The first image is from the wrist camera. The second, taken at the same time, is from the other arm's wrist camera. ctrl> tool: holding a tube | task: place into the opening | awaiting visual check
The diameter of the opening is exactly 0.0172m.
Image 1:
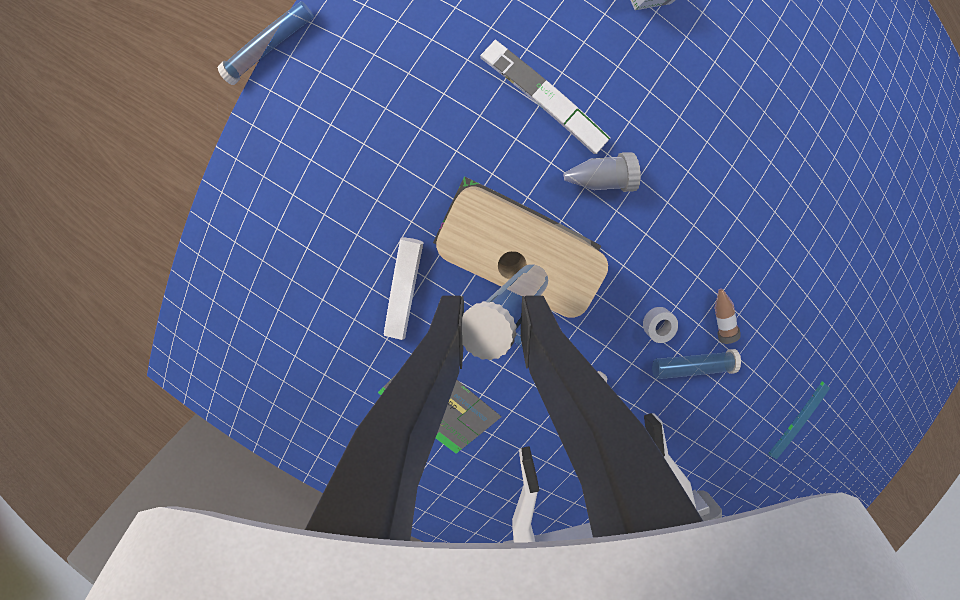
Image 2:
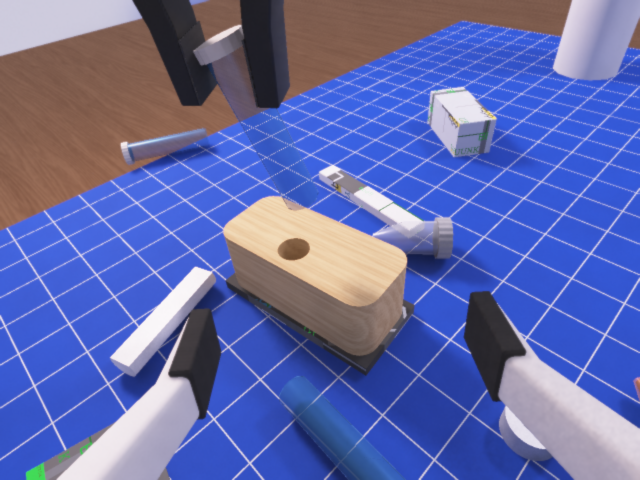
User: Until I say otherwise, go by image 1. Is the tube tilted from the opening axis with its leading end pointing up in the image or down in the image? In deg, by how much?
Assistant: 0 degrees

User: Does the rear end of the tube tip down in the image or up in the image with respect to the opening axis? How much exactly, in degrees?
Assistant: 0 degrees

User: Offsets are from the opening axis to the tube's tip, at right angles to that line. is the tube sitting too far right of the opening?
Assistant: yes

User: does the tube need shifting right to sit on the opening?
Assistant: no

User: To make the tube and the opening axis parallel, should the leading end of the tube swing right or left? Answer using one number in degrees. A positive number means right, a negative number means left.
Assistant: -20

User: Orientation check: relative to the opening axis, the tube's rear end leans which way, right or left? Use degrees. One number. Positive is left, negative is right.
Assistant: +20
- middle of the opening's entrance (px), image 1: (512, 265)
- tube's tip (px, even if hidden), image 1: (533, 279)
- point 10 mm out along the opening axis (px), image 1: (513, 269)
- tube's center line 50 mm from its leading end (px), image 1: (506, 309)
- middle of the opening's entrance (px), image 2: (293, 248)
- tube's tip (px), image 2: (303, 200)
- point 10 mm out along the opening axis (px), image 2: (291, 234)
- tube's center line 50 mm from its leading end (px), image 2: (251, 103)
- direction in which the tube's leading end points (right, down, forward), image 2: [0.39, 0.73, 0.56]
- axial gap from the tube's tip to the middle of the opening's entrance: 32 mm
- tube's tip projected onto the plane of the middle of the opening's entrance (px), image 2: (309, 250)
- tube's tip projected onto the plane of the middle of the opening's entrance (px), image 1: (526, 265)

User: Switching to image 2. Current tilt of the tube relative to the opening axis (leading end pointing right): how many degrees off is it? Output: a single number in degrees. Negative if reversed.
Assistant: +18

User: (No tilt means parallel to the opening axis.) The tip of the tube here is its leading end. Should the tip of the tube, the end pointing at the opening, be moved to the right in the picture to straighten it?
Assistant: No

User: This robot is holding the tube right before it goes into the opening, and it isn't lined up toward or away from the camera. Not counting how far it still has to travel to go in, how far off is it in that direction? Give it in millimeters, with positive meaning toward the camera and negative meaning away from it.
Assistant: +3 mm

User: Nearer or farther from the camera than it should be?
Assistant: nearer
